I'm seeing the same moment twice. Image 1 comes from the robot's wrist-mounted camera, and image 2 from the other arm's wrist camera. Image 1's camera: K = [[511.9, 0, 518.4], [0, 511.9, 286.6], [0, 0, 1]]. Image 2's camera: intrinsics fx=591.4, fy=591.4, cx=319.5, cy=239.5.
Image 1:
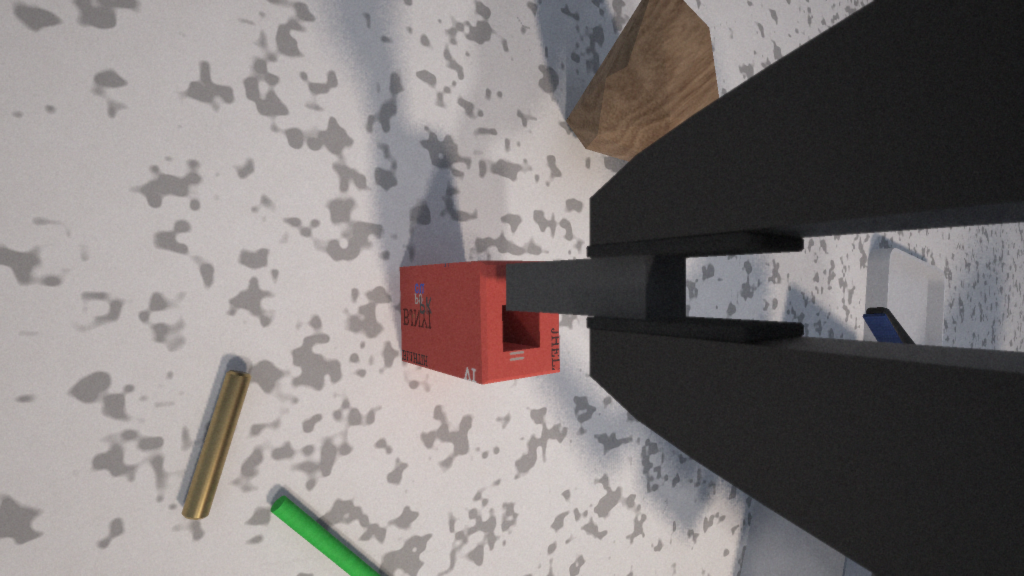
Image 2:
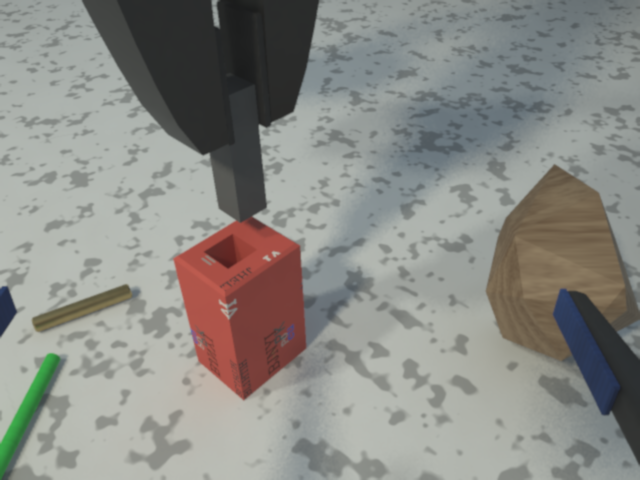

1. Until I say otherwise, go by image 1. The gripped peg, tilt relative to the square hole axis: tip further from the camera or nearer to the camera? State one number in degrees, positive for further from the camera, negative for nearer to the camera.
0.0
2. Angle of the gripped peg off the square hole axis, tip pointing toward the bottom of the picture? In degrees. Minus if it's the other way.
0.0
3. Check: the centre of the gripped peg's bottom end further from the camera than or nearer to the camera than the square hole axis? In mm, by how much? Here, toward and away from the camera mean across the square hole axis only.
Nearer, 5.2 mm
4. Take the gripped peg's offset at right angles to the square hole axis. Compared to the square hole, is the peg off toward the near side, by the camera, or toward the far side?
Toward the near side, 5.2 mm.
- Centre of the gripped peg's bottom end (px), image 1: (524, 287)
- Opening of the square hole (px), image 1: (521, 326)
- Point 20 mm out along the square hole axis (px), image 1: (578, 332)
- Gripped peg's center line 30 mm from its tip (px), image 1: (627, 287)
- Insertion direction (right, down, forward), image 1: [-0.58, 0.00, 0.81]
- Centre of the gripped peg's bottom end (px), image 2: (242, 208)
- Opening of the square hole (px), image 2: (230, 250)
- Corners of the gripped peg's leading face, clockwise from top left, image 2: (218, 208), (245, 194), (267, 207), (240, 223)
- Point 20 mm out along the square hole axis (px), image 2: (221, 193)
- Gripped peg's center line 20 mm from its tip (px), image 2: (234, 148)
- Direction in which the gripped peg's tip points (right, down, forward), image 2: [0.02, 0.77, 0.64]
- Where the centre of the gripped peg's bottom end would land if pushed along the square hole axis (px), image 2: (245, 228)
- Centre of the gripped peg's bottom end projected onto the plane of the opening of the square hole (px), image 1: (505, 287)
